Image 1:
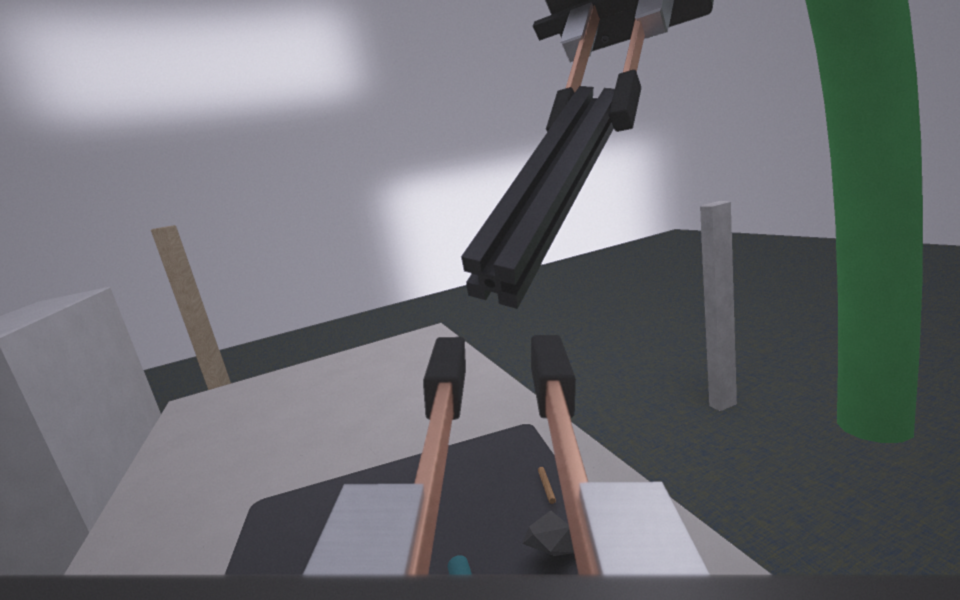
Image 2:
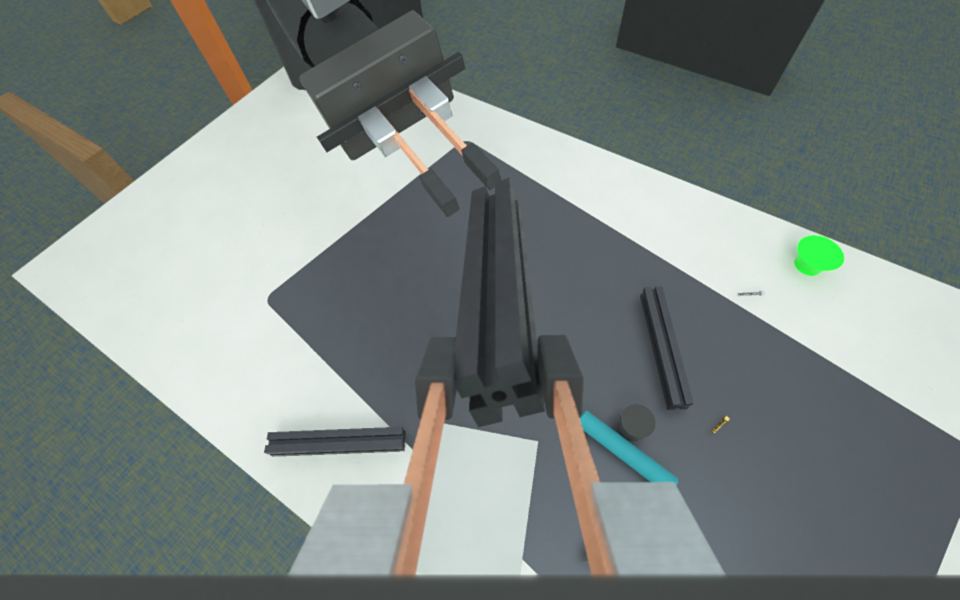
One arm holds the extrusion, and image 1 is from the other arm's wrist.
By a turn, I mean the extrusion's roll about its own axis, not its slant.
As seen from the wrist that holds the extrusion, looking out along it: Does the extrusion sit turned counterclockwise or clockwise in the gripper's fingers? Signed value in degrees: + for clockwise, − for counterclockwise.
-19.0
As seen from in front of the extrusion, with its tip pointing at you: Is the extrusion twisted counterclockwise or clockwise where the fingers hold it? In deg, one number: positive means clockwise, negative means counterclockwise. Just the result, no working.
19.0
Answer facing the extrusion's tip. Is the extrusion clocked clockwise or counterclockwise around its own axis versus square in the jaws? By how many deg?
19.0 deg clockwise
